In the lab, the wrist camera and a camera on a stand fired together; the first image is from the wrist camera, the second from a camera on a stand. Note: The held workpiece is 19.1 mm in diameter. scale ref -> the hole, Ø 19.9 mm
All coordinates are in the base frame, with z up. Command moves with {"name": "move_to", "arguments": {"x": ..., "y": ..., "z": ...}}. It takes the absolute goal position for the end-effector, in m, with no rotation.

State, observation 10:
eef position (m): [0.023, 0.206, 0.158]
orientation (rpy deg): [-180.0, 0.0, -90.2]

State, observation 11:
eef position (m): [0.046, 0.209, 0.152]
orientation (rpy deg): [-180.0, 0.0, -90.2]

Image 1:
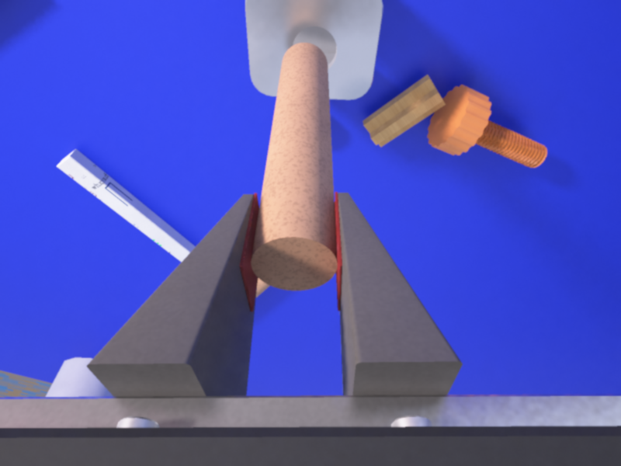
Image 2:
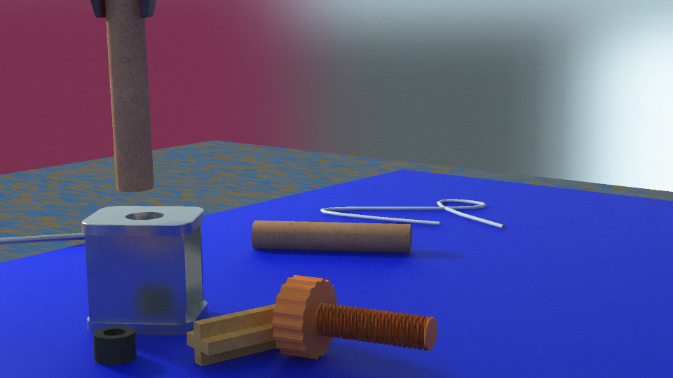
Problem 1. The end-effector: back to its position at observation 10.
{"name": "move_to", "arguments": {"x": 0.023, "y": 0.206, "z": 0.158}}
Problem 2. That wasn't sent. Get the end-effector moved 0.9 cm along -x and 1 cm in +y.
{"name": "move_to", "arguments": {"x": 0.037, "y": 0.219, "z": 0.152}}
